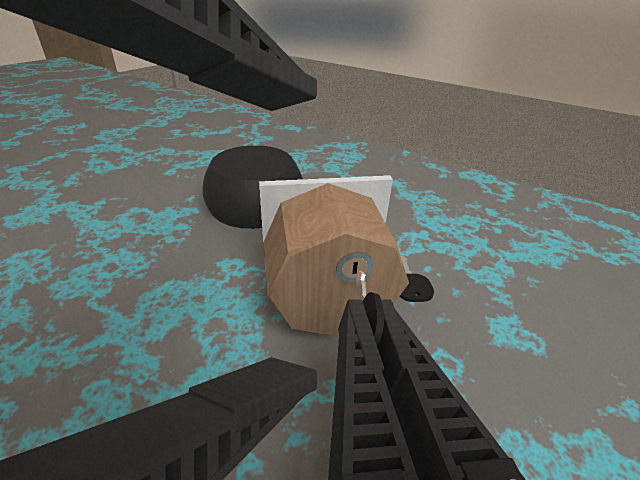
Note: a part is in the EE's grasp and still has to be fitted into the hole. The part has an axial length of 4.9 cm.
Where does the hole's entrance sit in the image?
(355, 268)

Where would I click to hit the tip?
(360, 273)

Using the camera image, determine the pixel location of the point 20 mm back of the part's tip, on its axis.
(363, 300)

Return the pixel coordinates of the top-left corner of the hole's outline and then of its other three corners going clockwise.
(353, 261), (358, 261), (356, 273), (352, 274)

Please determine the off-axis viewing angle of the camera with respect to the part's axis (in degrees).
40°

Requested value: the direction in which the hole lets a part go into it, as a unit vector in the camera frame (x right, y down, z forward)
[-0.15, -0.58, 0.80]

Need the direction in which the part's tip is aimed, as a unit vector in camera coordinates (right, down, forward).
[0.02, -0.56, 0.83]

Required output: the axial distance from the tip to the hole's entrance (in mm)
8.9 mm

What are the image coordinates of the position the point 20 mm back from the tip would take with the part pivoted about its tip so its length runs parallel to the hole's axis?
(370, 301)

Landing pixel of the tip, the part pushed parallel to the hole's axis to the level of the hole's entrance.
(355, 261)

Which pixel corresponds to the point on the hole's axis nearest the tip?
(359, 279)

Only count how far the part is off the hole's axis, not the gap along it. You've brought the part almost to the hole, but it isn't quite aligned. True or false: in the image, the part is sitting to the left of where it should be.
False

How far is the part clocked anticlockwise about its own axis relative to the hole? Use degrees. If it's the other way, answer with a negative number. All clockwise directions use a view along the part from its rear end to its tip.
-17

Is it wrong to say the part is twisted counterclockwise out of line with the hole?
Yes

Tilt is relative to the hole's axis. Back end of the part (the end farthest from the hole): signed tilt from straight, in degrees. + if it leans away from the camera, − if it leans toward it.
-5°

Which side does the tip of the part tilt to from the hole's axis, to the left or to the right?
Right

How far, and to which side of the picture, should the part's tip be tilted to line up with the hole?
9° to the left

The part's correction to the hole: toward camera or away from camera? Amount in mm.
Away from camera, 4.0 mm.
